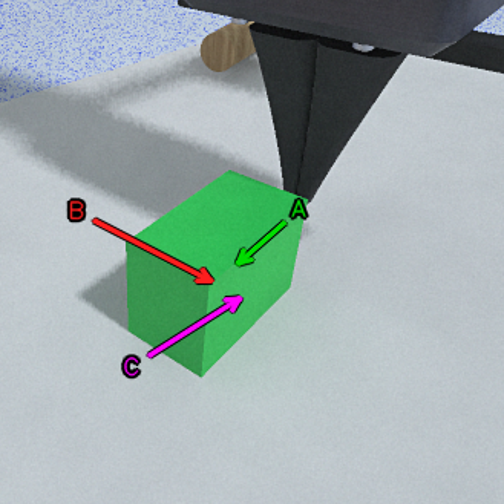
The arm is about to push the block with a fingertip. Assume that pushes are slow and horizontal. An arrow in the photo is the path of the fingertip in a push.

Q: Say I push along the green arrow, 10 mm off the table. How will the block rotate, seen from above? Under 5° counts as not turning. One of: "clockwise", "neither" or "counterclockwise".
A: neither
